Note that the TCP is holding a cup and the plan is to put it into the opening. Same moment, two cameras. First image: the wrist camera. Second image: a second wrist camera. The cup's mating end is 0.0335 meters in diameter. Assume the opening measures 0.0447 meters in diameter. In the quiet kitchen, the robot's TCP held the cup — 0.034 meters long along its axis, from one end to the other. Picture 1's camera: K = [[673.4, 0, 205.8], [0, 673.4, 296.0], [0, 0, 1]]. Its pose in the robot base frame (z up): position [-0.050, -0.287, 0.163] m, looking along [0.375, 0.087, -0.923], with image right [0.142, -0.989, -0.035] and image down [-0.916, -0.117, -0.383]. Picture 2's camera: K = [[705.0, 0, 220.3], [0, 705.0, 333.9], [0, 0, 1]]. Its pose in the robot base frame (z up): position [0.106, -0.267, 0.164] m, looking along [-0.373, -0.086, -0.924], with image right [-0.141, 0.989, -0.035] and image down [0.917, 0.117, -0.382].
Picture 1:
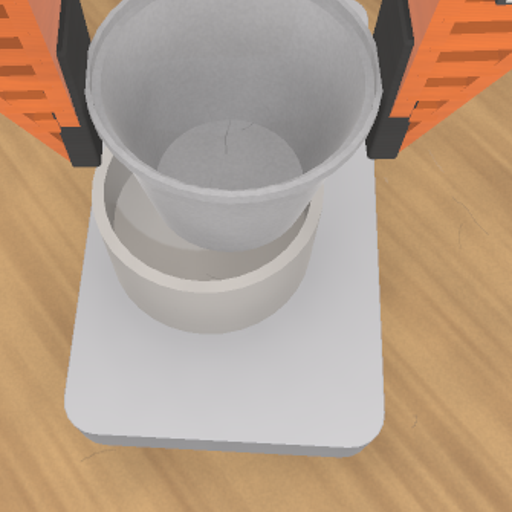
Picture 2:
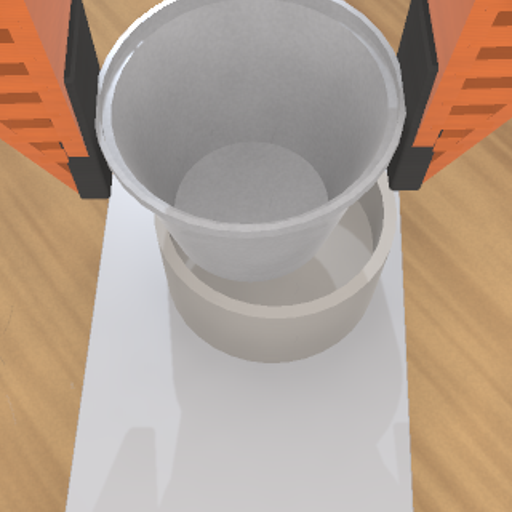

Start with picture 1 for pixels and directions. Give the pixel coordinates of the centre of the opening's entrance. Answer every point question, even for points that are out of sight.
x=207, y=186
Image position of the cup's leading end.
x=229, y=182
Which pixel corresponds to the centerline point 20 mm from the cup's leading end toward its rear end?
x=231, y=123
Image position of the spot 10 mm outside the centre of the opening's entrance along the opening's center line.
x=205, y=159
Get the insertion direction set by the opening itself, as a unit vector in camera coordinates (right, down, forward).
[0.04, 0.38, 0.92]
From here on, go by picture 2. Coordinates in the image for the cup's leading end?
x=251, y=208
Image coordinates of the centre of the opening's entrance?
x=274, y=207
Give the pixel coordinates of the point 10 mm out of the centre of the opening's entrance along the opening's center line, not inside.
x=276, y=179
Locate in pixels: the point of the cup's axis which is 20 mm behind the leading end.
x=249, y=149
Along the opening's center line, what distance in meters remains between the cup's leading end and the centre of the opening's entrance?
0.001 m
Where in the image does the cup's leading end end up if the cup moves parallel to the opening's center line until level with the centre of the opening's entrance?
x=251, y=210
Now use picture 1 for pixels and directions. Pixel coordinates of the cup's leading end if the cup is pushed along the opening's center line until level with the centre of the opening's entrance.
x=229, y=183
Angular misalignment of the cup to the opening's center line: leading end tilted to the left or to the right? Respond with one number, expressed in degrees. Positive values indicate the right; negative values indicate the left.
-1
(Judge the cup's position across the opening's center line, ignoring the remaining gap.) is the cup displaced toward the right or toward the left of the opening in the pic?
toward the right
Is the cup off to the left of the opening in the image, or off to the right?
It's off to the right.
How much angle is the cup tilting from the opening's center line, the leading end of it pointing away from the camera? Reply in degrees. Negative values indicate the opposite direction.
-1
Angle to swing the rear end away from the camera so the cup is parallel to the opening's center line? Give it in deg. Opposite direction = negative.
-1
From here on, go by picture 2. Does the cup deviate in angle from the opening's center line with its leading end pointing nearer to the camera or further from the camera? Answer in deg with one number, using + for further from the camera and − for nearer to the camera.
1
